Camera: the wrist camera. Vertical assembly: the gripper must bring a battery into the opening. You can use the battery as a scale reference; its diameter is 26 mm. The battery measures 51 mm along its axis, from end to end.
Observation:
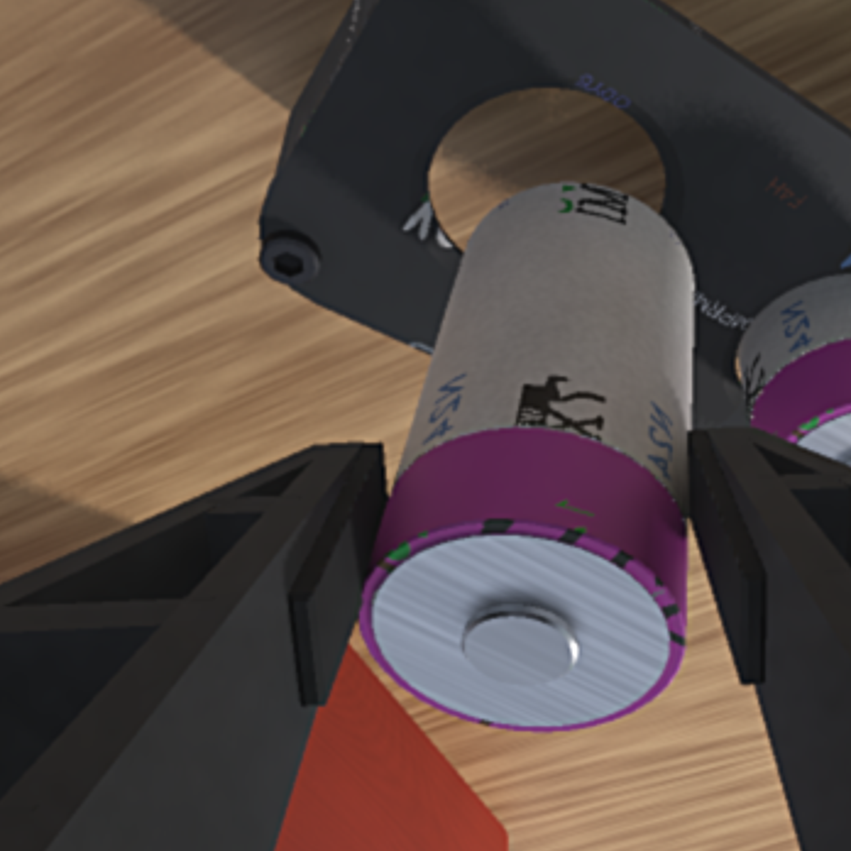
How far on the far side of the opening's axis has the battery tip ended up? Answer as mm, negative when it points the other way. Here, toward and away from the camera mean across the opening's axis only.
6
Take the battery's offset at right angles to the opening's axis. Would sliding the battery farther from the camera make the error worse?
Yes
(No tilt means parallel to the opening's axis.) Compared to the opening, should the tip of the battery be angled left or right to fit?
Left.
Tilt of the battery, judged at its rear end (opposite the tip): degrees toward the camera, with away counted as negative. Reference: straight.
6°
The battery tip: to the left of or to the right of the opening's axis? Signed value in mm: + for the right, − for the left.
3
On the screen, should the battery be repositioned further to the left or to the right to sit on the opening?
It should be repositioned further to the left.
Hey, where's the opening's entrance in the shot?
[548, 201]
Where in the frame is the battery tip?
[577, 285]
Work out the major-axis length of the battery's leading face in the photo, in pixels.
233 px
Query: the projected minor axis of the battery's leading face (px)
194 px
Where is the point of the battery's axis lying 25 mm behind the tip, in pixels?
[553, 431]
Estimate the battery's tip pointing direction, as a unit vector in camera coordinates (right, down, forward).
[0.06, -0.66, 0.75]
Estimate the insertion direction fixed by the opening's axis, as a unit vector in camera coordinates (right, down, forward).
[-0.06, -0.73, 0.68]
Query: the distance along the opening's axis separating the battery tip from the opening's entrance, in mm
8 mm
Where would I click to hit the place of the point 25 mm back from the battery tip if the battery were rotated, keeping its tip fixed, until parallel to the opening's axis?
[586, 451]
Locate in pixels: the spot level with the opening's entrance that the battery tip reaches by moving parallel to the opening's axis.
[574, 240]
